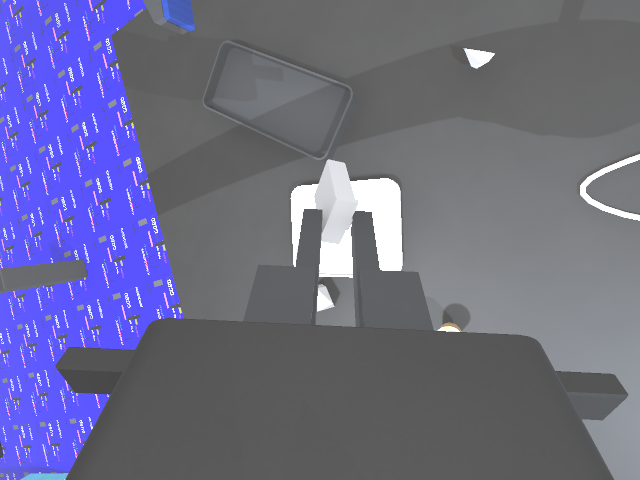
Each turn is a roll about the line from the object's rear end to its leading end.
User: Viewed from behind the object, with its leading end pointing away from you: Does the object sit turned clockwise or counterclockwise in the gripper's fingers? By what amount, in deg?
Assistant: 16 degrees clockwise
